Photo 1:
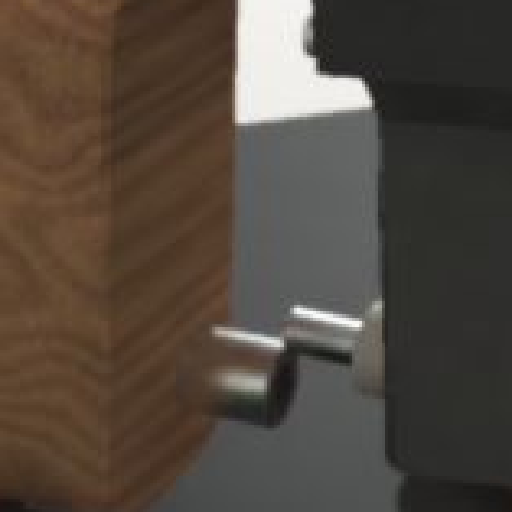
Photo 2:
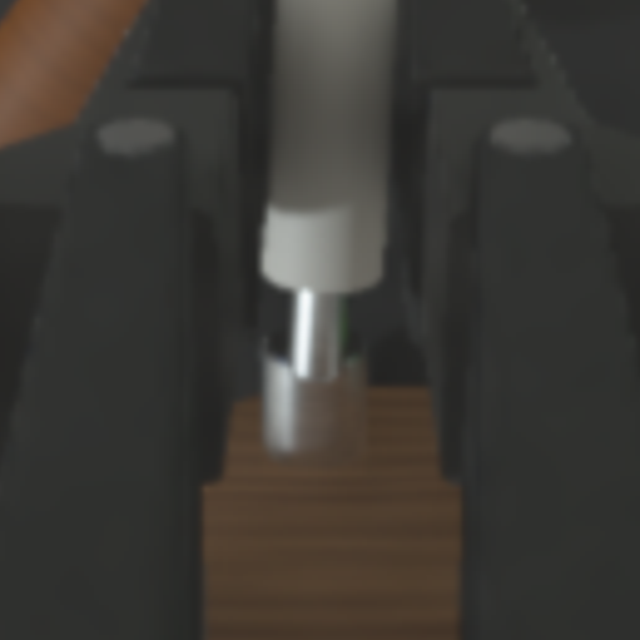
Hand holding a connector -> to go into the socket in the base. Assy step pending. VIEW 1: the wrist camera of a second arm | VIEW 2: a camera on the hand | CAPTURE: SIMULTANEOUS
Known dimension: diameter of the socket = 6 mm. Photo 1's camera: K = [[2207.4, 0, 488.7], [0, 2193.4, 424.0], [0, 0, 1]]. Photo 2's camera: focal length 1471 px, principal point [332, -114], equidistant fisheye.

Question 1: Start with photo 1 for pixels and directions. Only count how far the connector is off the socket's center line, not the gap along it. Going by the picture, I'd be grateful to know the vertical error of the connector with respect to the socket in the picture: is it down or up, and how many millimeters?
Up, 6.9 mm

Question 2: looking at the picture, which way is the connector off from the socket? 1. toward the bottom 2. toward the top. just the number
2

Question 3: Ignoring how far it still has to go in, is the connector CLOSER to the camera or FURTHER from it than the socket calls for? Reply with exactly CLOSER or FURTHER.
CLOSER

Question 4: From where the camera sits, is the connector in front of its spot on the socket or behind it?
in front
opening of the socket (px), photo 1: [283, 385]
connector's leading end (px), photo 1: [287, 329]
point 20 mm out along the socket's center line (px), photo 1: [437, 416]
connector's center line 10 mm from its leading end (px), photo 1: [362, 346]
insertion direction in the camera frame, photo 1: [-0.95, -0.20, 0.23]
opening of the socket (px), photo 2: [314, 343]
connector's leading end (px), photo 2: [315, 373]
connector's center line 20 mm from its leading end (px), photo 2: [327, 182]
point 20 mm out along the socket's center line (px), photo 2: [314, 160]
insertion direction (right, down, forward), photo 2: [0.00, 0.99, 0.12]
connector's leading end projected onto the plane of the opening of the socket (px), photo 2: [315, 375]
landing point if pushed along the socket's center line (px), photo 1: [285, 328]
